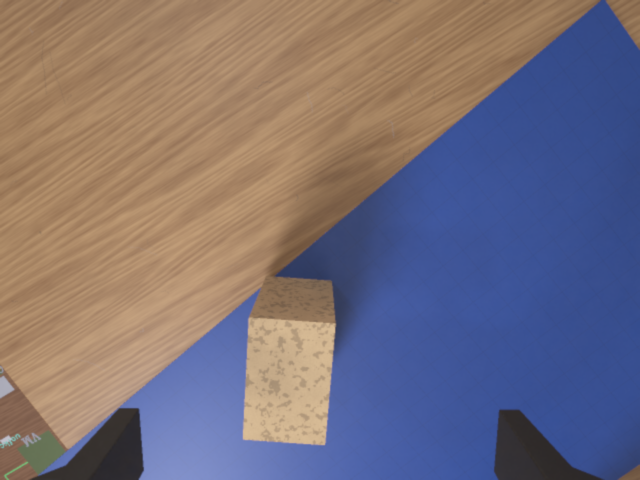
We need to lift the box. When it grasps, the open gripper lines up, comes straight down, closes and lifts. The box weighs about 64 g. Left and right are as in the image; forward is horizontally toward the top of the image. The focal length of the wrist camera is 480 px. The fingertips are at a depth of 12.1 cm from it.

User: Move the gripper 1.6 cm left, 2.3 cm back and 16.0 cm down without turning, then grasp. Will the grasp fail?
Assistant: No.

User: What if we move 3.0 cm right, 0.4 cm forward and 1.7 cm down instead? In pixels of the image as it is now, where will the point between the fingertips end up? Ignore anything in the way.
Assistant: [423, 392]

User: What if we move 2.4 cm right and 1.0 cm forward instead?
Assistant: [415, 402]

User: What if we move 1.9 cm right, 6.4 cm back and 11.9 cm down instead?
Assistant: [355, 414]
